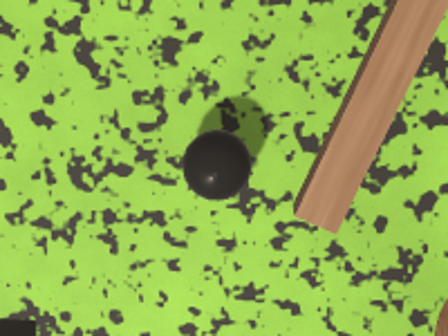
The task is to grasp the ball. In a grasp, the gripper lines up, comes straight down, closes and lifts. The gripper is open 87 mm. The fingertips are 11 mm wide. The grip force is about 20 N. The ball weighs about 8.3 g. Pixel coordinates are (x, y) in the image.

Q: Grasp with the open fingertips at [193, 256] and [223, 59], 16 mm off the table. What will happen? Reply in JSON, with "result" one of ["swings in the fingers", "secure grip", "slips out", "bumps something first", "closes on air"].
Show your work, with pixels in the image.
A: Way in: clear.
The fingers overlap it by 13 mm from their tips.
Width at the pads: 29 mm
Once gripped, the pads press on it about 10° from head-on.
Weight: about 8.3 g
Center of mass: [217, 164], 4 mm horizontally from the middle of where it's gripped
The pads can hold that.
Answer: {"result": "secure grip"}
